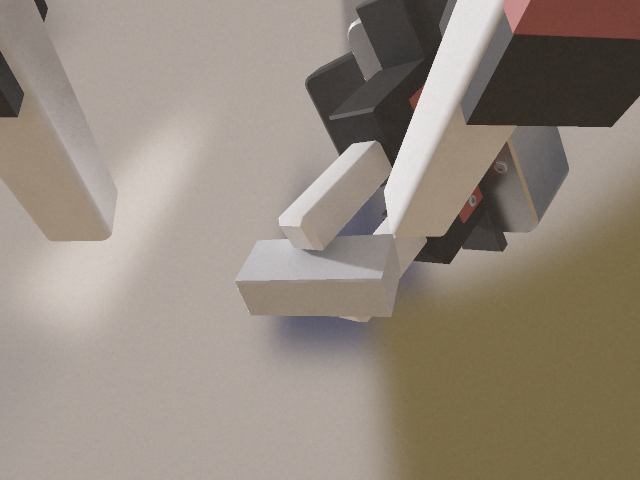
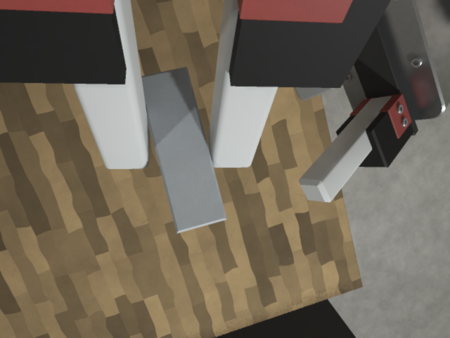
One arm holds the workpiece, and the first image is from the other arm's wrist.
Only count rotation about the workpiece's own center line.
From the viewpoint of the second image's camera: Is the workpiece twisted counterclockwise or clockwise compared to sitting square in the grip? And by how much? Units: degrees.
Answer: 14° counterclockwise
